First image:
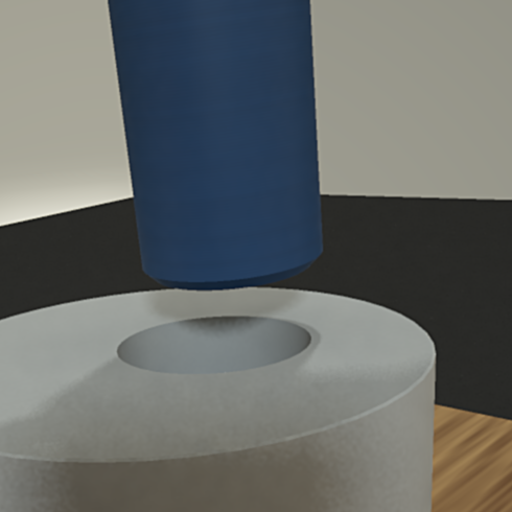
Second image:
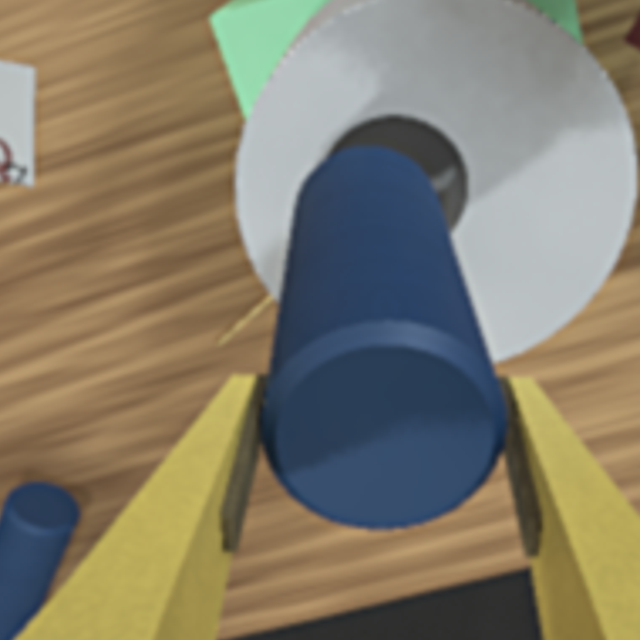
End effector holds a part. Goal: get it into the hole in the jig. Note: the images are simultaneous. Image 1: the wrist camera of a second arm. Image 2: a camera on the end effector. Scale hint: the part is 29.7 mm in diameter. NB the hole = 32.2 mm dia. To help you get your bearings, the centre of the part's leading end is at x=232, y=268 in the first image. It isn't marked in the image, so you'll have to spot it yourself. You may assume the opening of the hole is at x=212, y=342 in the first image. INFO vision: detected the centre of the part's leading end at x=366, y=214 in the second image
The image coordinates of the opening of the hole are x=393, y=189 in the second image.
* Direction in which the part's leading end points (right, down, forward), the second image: [-0.03, -0.42, 0.91]

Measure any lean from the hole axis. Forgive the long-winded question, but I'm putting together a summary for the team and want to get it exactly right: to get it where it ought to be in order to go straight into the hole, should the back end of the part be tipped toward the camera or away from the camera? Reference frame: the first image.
Away
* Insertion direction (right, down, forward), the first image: [0.09, 0.93, 0.35]
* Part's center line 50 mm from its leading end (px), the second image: x=375, y=323
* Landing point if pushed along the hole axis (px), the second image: x=367, y=197

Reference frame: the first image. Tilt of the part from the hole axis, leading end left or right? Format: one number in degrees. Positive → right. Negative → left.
2.0

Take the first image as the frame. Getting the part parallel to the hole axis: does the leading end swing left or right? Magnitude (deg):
Left, 2.0 deg
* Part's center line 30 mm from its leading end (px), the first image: x=215, y=77
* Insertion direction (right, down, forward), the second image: [0.02, -0.43, 0.90]
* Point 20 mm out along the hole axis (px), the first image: x=205, y=221
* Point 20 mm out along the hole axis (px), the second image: x=394, y=222
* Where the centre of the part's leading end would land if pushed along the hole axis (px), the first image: x=236, y=333

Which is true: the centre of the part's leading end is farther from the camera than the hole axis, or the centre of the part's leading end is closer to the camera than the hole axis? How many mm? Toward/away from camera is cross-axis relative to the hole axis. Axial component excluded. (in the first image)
Farther, 4 mm

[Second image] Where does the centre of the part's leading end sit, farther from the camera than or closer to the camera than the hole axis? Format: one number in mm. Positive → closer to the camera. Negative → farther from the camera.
-2

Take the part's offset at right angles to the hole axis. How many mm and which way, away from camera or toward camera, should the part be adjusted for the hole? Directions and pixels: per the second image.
2 mm toward the camera.
